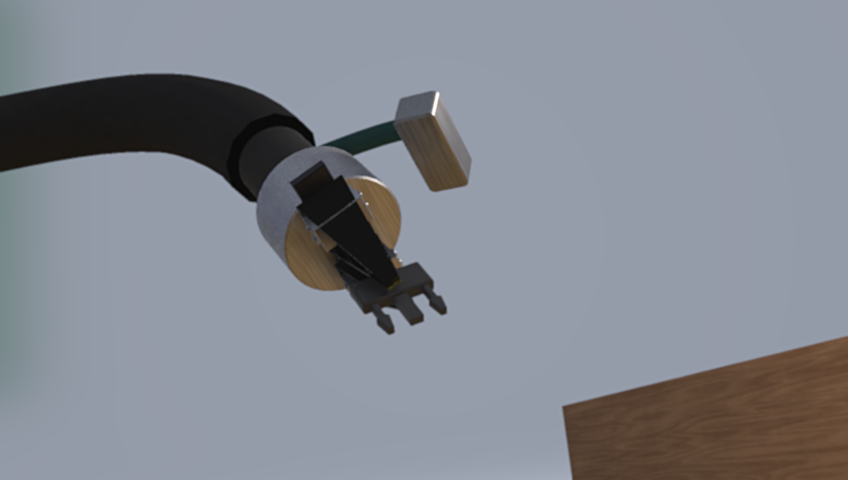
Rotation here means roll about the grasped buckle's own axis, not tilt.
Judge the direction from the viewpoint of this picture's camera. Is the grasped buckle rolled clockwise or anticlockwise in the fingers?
clockwise
